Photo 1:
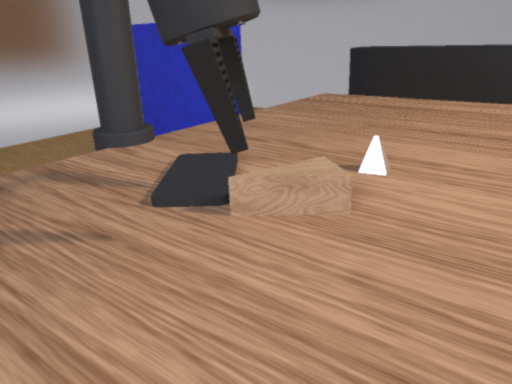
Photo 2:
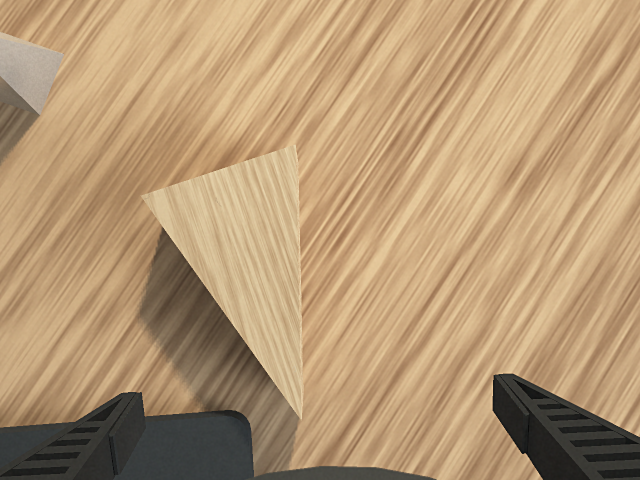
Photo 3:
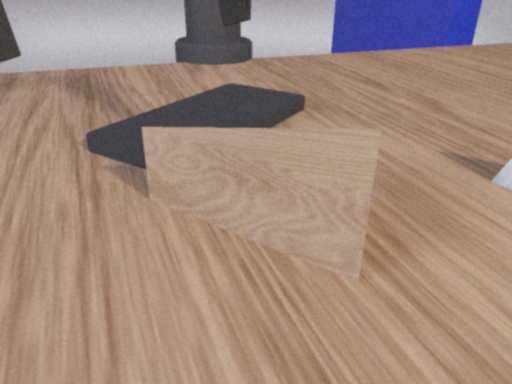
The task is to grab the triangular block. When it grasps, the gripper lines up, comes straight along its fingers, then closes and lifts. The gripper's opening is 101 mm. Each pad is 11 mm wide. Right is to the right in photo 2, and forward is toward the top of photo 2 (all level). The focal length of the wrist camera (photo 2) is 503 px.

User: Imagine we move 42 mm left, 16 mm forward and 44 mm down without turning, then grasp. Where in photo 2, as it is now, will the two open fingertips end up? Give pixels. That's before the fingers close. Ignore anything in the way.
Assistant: (73, 334) and (341, 321)

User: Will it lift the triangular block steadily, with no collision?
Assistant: Yes.
